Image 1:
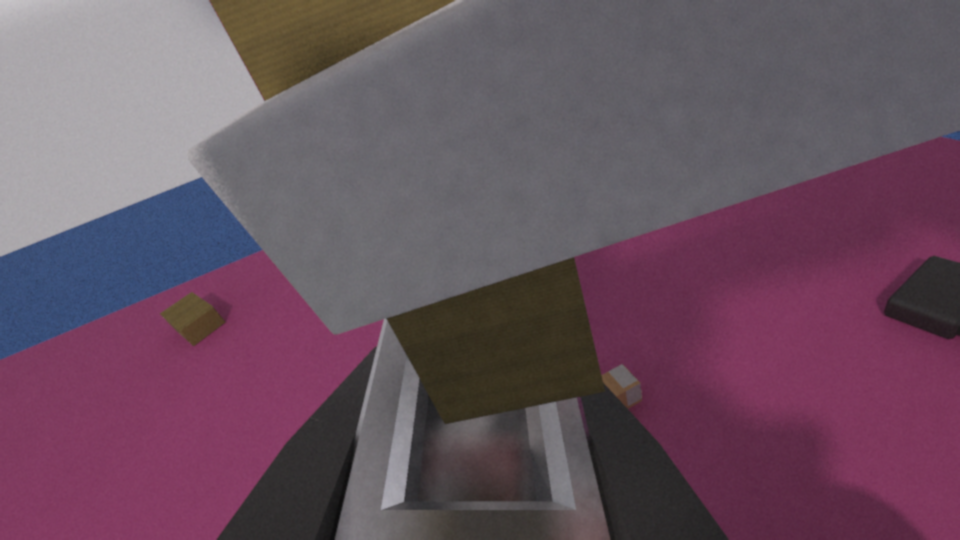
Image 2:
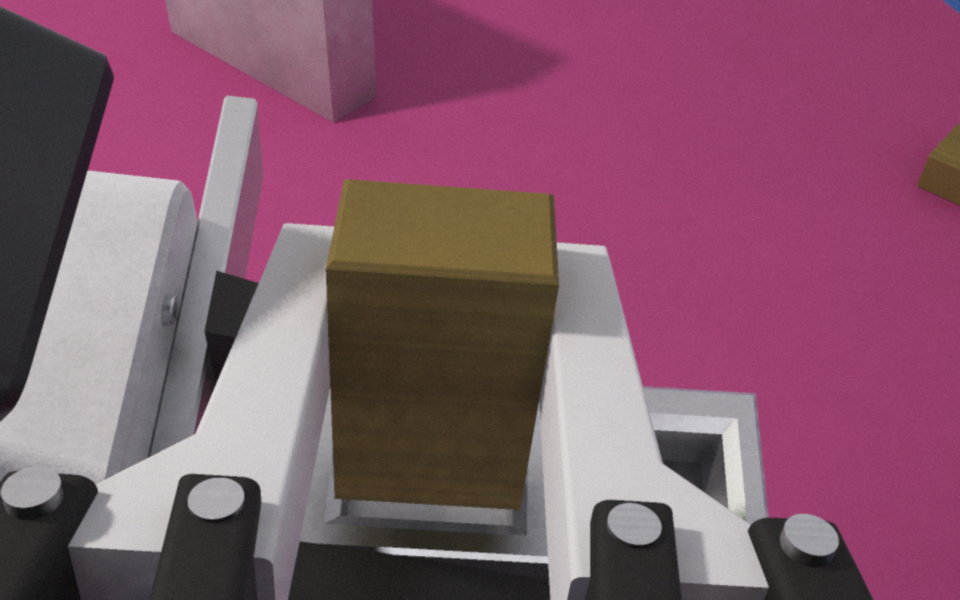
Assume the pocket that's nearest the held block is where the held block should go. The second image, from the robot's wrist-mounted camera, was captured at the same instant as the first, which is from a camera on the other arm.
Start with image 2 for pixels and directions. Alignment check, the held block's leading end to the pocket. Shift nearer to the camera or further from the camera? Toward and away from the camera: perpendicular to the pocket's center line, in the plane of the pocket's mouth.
further

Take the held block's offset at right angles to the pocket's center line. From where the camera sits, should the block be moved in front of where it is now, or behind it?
behind

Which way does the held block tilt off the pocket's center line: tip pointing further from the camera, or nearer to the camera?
nearer

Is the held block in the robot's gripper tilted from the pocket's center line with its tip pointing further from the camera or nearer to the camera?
nearer

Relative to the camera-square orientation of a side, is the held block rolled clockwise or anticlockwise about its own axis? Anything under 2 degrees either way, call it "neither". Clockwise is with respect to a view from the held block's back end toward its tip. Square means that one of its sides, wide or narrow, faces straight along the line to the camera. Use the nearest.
neither

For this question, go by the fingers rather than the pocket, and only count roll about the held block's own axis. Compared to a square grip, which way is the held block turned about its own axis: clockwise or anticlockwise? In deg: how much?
0.0 degrees

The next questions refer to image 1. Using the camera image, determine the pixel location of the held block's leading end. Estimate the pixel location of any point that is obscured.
(514, 327)

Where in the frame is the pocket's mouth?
(477, 399)

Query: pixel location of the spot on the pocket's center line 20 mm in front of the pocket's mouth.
(478, 277)

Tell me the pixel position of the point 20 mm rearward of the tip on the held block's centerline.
(461, 177)

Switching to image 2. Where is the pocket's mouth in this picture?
(430, 462)

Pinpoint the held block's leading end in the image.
(430, 460)

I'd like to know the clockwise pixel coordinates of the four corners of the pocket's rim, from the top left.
(351, 405), (516, 416), (513, 521), (339, 511)

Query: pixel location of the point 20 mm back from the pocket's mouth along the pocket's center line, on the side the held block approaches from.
(433, 410)

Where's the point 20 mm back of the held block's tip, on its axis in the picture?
(437, 361)

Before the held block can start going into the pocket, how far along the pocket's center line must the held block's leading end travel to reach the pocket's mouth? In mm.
12.6 mm

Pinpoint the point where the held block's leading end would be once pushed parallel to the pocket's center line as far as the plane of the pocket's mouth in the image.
(428, 490)

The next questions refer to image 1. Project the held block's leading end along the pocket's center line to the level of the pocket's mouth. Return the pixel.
(510, 398)

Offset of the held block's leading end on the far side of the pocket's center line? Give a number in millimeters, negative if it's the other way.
0.3

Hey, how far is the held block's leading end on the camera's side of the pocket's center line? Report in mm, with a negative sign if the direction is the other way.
-0.3

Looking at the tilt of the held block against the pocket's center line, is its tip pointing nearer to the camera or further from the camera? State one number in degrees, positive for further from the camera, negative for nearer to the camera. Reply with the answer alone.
1.3

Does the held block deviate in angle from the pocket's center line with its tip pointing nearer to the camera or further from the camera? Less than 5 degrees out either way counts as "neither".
neither
